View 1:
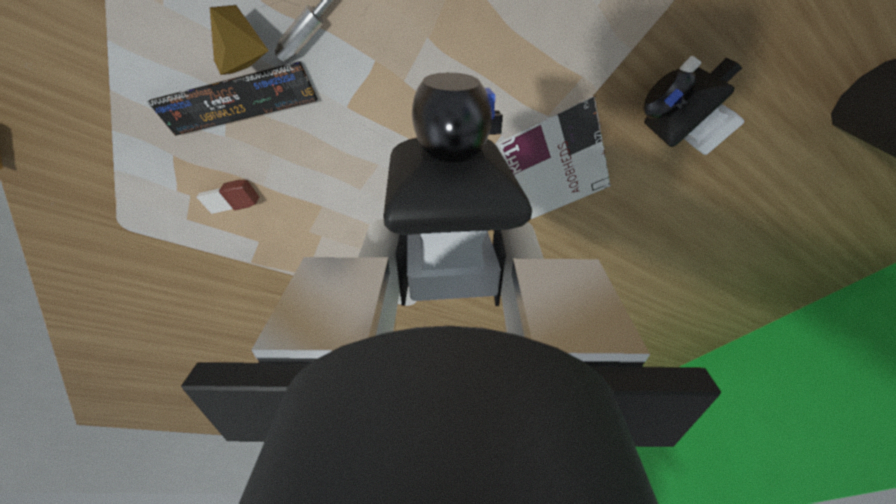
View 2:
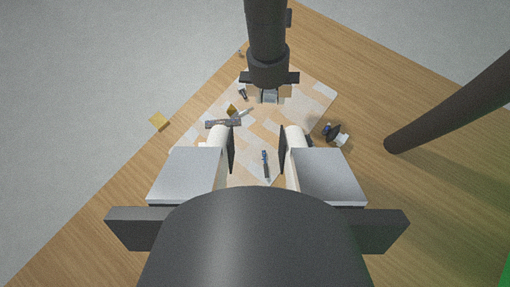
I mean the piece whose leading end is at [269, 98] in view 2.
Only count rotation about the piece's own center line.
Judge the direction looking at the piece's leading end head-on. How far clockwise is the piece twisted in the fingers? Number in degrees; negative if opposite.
6

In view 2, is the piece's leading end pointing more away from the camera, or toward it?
toward

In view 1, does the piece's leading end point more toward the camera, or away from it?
away
